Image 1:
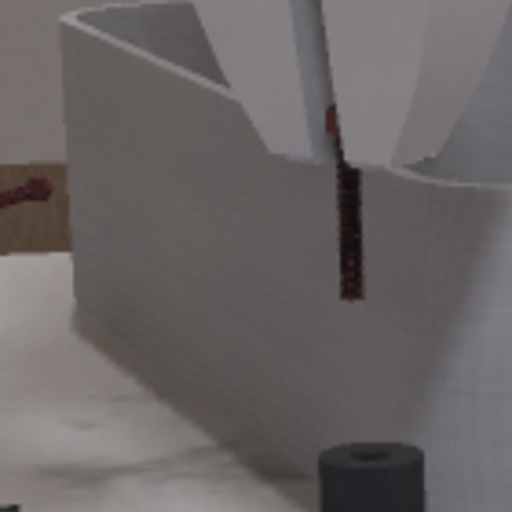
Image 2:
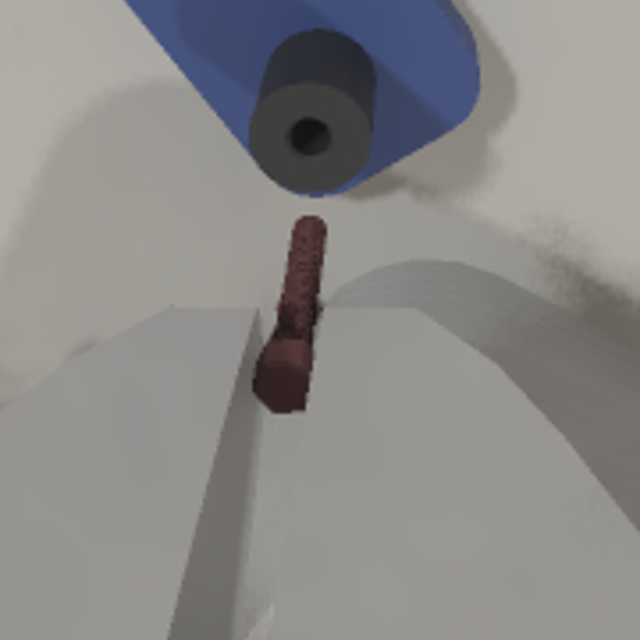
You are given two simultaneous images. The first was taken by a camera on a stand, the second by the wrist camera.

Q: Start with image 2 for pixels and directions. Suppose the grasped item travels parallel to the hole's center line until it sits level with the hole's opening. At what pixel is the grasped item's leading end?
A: [325, 133]

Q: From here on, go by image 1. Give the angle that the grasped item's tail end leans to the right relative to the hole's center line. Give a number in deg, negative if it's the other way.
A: 0

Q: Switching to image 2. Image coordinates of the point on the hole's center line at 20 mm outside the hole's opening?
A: [290, 245]

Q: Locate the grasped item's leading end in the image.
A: [310, 228]

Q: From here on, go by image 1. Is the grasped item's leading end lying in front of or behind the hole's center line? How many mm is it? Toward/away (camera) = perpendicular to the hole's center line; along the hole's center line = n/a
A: 1 mm behind

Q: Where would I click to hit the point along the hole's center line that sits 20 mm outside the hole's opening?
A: [366, 285]

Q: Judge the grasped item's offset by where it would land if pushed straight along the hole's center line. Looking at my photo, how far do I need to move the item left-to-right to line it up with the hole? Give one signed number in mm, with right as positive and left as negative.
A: +2 mm

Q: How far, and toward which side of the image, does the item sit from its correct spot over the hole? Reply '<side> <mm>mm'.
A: left 2mm

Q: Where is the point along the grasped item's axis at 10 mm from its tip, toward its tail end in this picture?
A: [349, 212]

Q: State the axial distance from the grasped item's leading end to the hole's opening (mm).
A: 18

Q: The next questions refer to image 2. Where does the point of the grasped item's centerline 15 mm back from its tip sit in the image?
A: [294, 332]

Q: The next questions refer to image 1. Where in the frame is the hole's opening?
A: [371, 454]

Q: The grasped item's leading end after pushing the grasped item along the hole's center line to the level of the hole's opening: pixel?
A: [357, 454]

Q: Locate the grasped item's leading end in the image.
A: [352, 298]

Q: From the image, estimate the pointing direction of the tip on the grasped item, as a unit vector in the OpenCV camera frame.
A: [0.03, 0.96, 0.27]

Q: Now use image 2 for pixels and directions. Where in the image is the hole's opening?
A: [309, 139]

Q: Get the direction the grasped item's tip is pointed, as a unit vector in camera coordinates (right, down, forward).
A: [0.00, -0.56, 0.83]
